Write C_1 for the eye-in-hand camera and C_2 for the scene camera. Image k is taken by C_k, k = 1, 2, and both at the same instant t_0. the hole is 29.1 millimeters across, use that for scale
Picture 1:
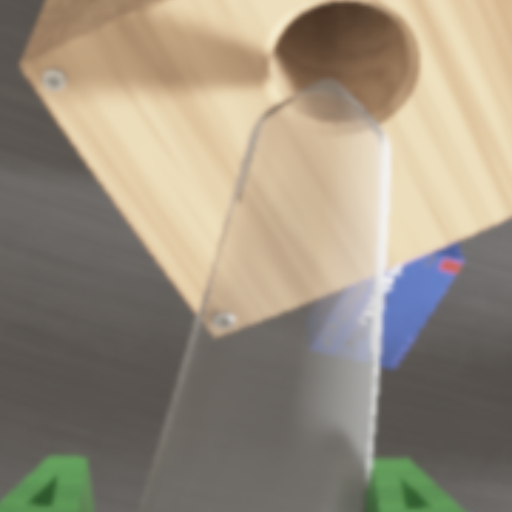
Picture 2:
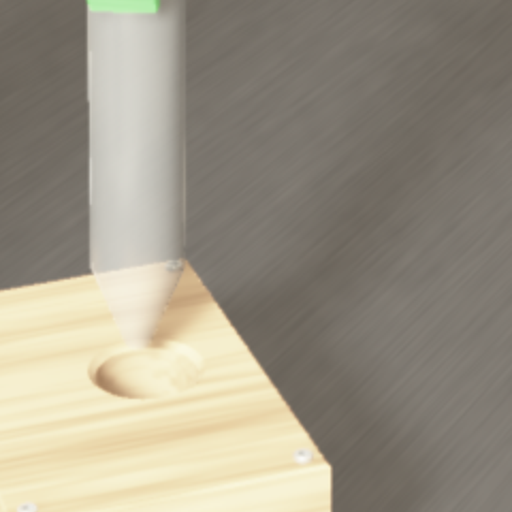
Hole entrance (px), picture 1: (341, 67)
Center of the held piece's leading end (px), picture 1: (328, 93)
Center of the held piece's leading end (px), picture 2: (138, 344)
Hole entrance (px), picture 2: (146, 368)
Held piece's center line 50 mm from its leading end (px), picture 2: (137, 174)
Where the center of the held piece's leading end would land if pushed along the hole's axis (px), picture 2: (138, 362)
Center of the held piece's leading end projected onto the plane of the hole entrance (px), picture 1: (325, 79)

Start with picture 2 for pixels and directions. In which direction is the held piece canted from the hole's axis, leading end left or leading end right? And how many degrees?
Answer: Left, 2.3°

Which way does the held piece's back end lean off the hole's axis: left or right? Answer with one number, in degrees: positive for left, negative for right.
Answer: -2.3

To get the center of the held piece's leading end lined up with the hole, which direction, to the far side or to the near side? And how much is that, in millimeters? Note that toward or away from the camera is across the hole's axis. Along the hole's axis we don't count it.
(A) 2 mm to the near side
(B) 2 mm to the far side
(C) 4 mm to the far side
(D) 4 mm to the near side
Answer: D

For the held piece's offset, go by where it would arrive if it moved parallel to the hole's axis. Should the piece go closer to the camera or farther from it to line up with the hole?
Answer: Closer

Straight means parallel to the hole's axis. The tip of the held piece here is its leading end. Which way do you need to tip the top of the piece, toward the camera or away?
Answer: toward

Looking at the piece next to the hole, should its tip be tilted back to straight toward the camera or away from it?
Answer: Its tip should be tilted back away from the camera.
